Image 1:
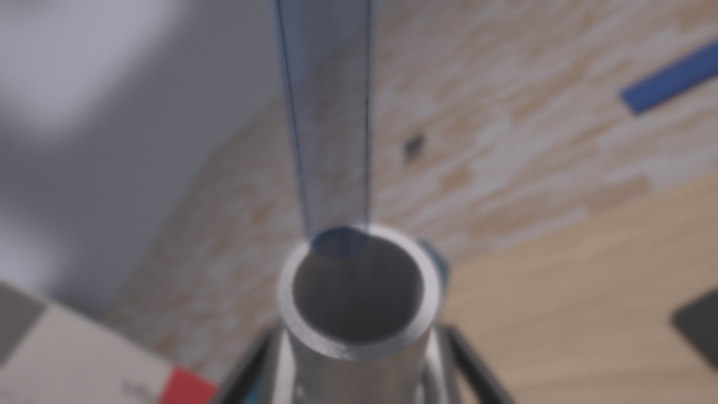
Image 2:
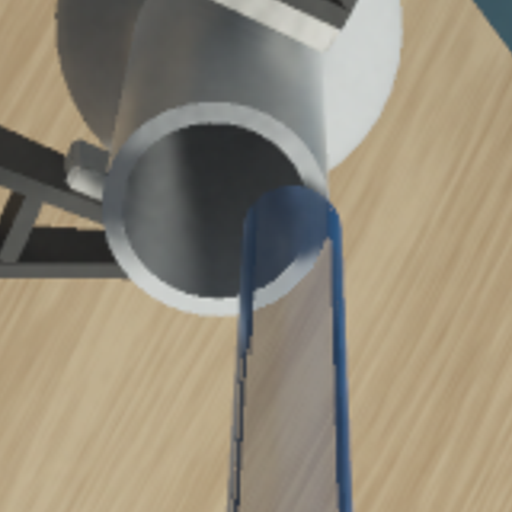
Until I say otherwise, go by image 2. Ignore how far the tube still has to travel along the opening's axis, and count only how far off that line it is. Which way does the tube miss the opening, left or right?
right
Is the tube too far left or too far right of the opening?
right
